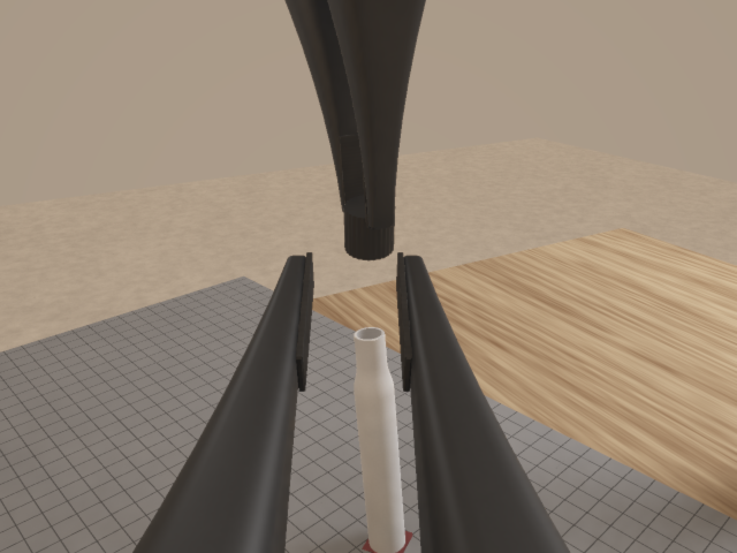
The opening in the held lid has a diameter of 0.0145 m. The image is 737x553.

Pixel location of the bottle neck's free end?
[369, 333]
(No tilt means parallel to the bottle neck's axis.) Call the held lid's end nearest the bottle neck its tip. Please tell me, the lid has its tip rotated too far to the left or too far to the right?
Too far to the left.
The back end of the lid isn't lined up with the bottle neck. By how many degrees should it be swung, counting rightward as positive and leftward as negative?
-4°
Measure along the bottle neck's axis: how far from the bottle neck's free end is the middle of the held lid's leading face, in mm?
42.4 mm
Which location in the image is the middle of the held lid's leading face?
[369, 247]
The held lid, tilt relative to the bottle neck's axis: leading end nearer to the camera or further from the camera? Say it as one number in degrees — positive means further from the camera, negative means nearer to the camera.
14
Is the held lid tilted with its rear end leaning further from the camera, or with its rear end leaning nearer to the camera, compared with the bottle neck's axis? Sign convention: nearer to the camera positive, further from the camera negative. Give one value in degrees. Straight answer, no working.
14
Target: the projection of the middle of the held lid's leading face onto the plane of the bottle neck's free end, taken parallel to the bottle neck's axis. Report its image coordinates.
[376, 341]
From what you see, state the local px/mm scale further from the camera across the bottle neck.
1.0
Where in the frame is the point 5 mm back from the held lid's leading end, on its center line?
[369, 236]
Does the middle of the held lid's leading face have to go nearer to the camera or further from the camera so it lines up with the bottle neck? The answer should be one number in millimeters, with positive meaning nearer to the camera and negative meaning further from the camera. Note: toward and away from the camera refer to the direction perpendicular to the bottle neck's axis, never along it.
-8.3
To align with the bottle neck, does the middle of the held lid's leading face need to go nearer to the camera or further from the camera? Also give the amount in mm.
8.3 mm further
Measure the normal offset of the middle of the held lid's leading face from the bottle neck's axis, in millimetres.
8.9
